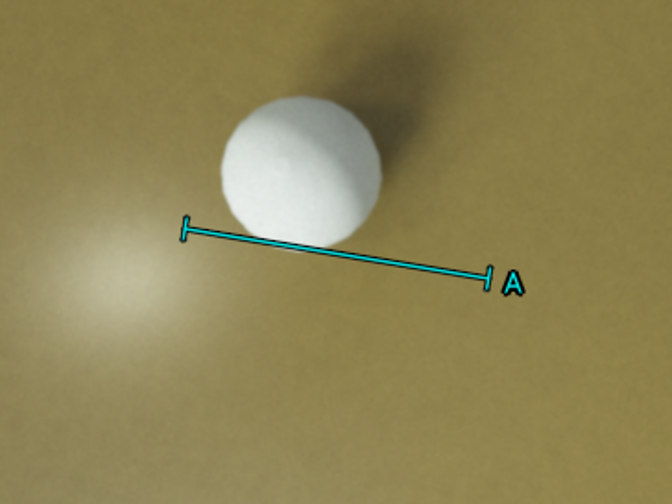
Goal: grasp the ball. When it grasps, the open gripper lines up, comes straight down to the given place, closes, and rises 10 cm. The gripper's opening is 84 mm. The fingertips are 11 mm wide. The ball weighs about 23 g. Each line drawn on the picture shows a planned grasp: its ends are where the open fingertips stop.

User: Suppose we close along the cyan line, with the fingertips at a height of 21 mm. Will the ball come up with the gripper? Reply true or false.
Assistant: false
